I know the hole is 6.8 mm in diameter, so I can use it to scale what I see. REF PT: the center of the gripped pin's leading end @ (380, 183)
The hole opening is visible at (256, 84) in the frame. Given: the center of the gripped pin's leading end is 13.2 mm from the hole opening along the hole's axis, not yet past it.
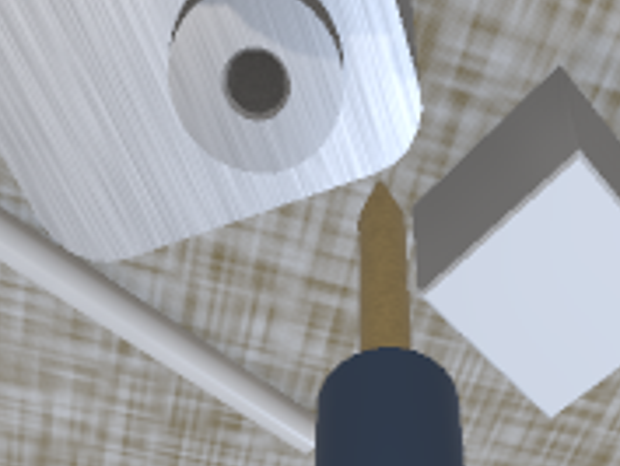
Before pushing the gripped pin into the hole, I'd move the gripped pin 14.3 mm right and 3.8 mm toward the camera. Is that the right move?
No. That move goes the wrong way. Move the gripped pin 14.3 mm left and 3.8 mm toward the camera. Then slide it straight in.
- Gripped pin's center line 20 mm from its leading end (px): (383, 288)
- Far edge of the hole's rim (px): (257, 115)
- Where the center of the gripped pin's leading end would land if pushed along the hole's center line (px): (377, 123)
